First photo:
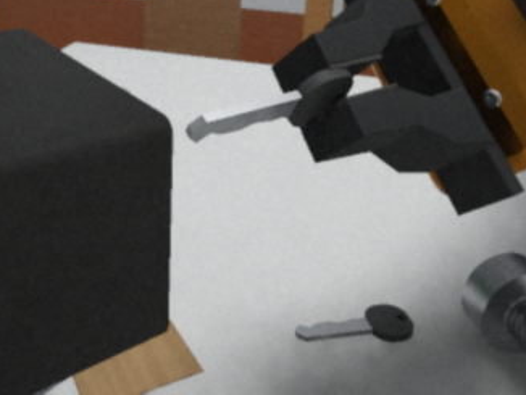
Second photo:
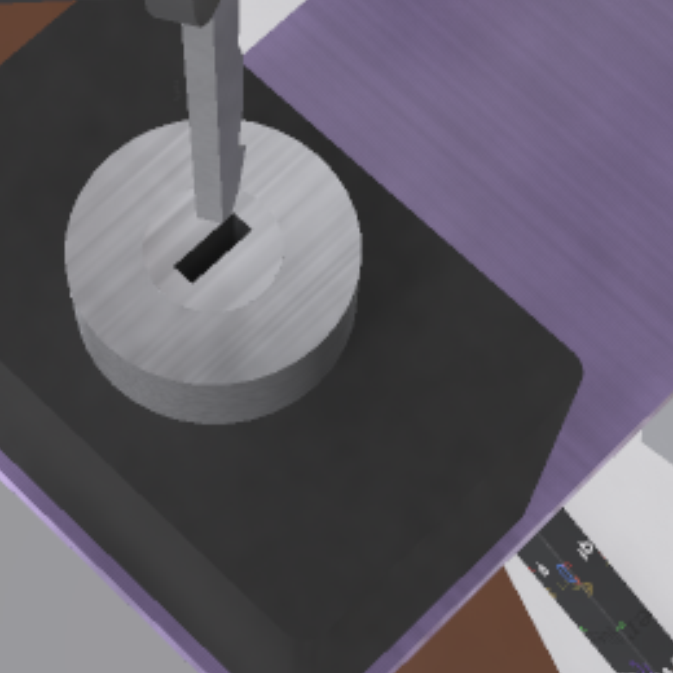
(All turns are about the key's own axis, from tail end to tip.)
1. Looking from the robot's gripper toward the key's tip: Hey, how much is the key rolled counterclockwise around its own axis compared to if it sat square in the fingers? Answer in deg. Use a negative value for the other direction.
-18

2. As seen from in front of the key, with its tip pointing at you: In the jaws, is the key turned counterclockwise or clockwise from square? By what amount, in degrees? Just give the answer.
Counterclockwise, 18°
